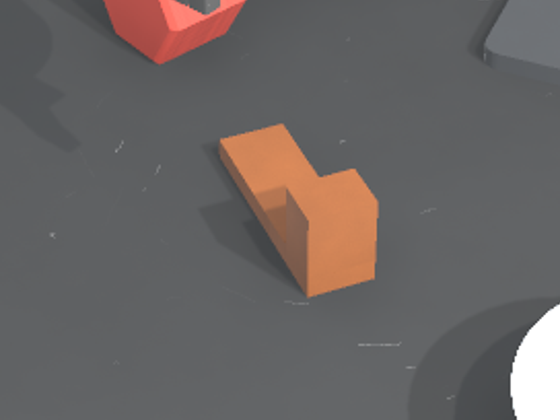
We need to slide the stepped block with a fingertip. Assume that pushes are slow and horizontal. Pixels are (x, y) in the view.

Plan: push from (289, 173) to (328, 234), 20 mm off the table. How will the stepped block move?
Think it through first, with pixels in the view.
In the view, it goes mostly down.
The center of mass is at (309, 213). Projected to the push's height, it's at (309, 205).
The push's line passes through the center of mass.
Pushing down, through the center of mass, slides it with almost no turn.
Answer: It slides along with almost no turn.
